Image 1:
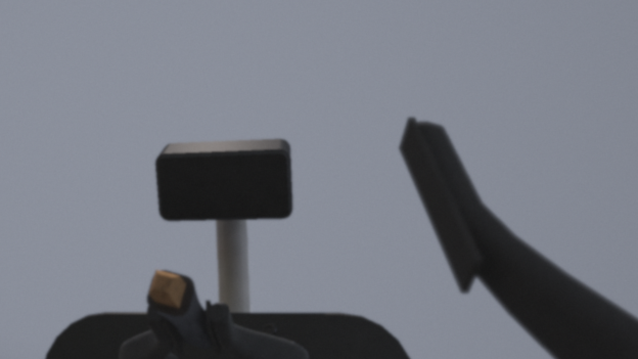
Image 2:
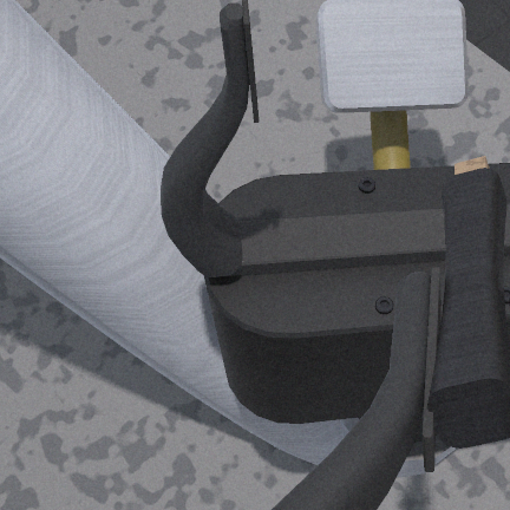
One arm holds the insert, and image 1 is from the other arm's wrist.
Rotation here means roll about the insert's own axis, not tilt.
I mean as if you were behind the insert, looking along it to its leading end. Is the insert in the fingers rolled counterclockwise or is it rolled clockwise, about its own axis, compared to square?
counterclockwise

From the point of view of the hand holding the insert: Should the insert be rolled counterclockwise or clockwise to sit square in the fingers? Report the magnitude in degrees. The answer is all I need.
16° clockwise
